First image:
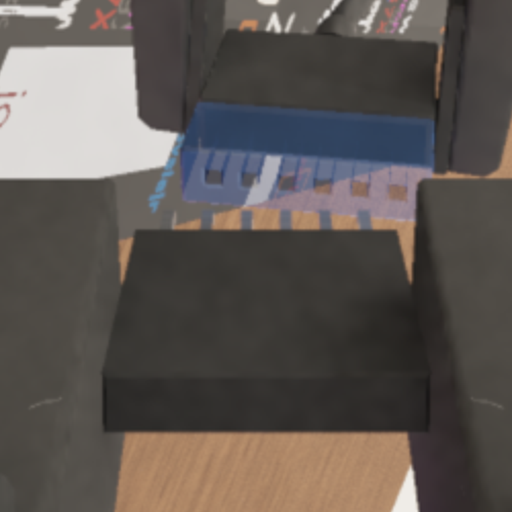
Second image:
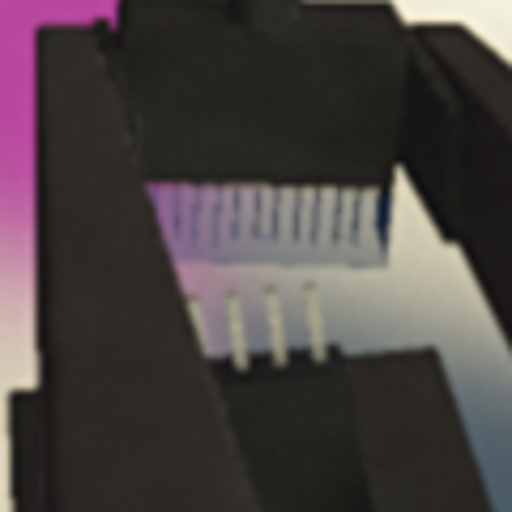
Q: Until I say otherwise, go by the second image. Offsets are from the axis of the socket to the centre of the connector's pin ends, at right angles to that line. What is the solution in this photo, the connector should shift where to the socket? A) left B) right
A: B
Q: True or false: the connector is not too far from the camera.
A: True
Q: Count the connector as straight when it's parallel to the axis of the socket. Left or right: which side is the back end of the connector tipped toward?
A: Right
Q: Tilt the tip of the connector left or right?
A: Right
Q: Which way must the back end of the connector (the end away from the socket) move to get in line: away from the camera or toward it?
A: Away from the camera
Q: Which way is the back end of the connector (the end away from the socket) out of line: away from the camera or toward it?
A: Toward it
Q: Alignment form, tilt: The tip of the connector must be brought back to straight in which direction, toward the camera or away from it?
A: The tip must be brought back 10° toward the camera.
